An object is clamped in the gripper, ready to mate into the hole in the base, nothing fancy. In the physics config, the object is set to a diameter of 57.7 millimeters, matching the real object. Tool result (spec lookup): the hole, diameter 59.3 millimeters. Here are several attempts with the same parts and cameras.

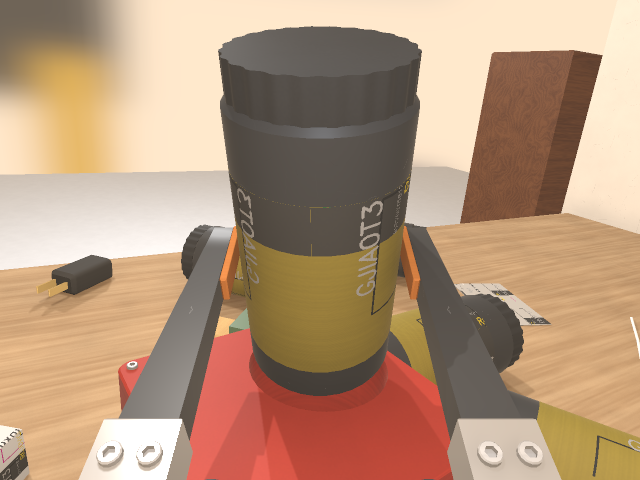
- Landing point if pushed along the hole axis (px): (318, 358)

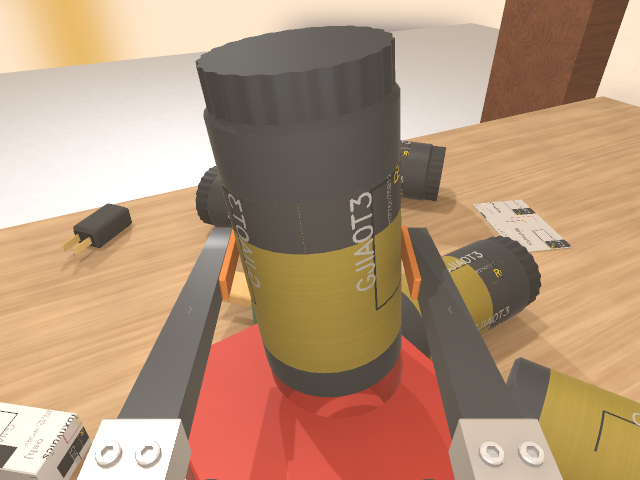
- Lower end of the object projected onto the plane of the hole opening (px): (332, 363)

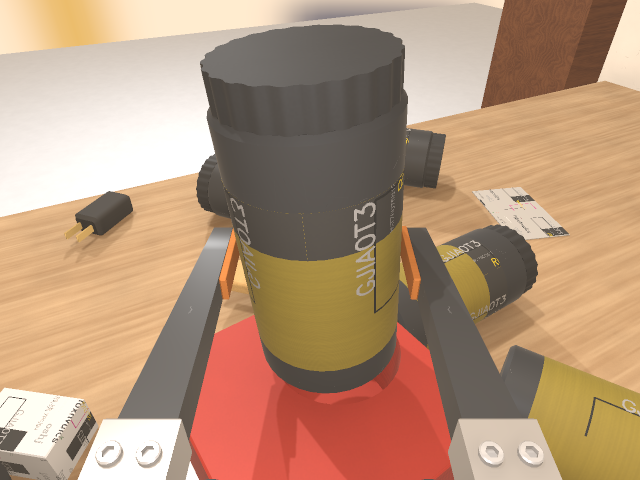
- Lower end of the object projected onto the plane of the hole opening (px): (328, 357)

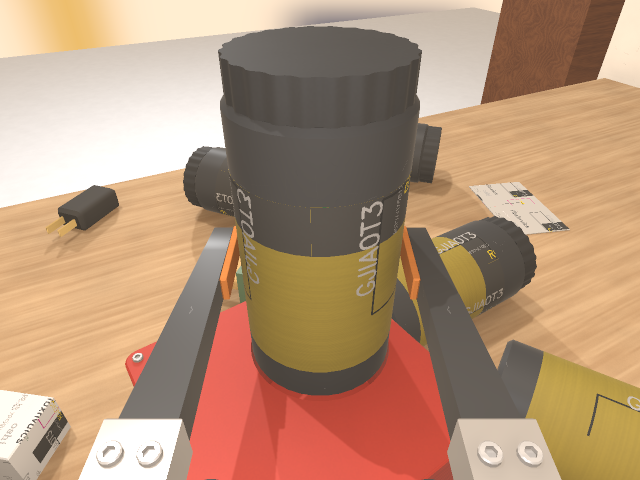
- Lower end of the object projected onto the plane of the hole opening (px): (319, 340)

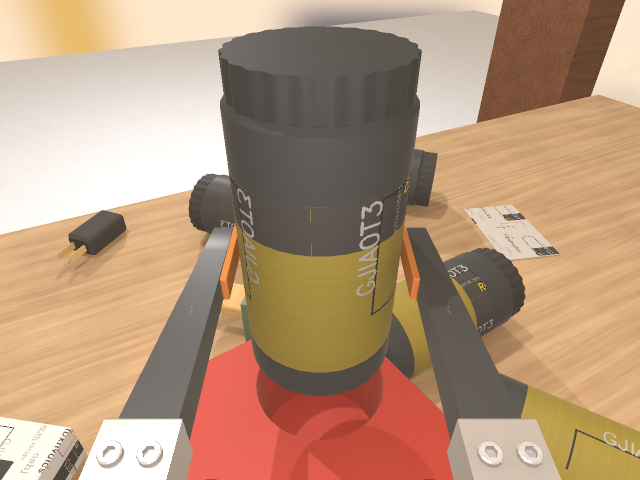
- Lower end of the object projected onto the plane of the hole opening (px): (319, 379)

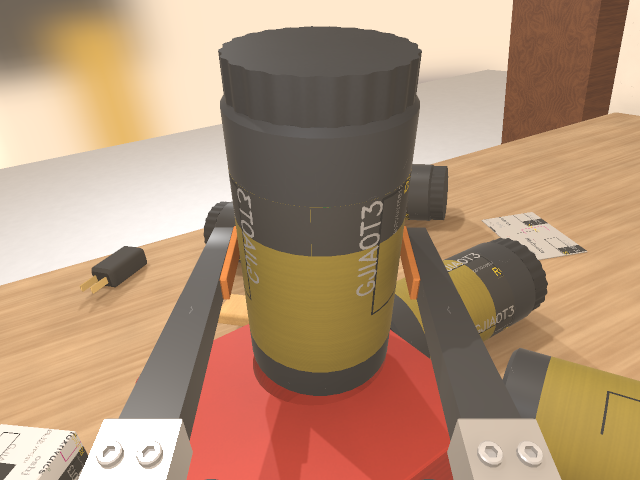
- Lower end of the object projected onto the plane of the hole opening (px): (322, 355)

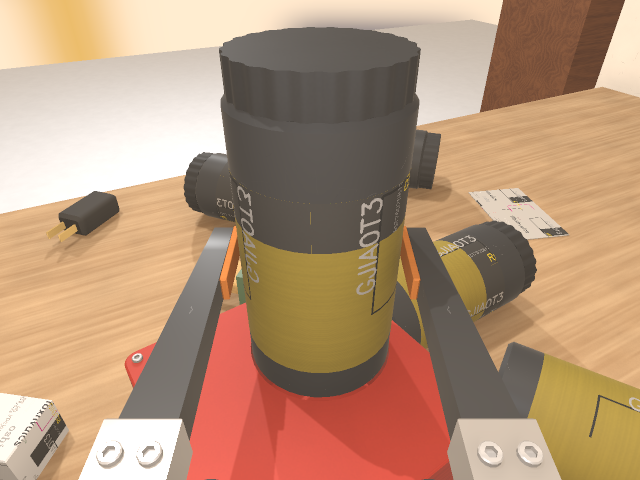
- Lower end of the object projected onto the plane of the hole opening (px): (320, 342)

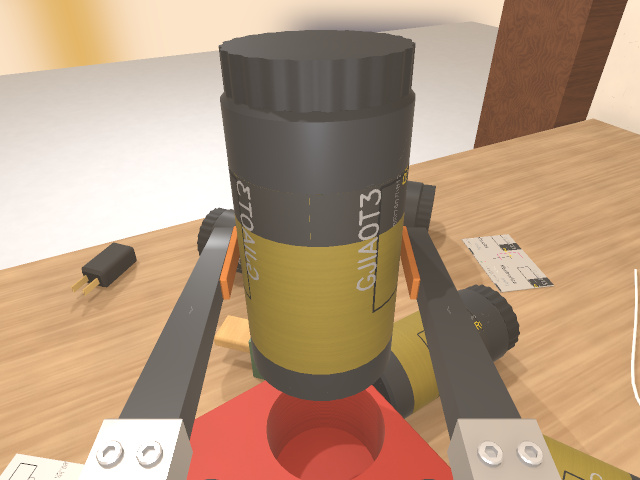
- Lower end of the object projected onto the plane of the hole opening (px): (321, 426)
